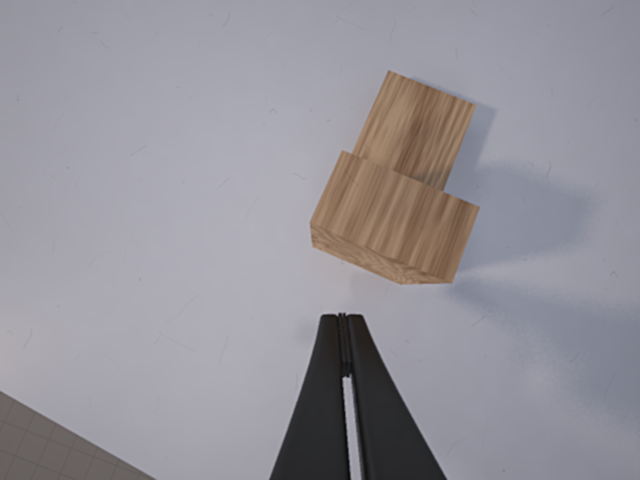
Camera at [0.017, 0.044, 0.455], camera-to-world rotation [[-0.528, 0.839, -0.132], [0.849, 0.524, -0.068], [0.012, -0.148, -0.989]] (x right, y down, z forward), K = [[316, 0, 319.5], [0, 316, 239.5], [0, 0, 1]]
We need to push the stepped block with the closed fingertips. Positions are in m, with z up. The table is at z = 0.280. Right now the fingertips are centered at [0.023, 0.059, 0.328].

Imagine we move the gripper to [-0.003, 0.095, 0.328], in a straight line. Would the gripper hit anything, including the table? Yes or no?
No

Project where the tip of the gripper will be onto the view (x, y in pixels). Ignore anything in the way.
[453, 313]

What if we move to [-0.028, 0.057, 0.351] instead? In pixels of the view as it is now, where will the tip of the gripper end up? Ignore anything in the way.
[420, 194]

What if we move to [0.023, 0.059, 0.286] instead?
[334, 313]
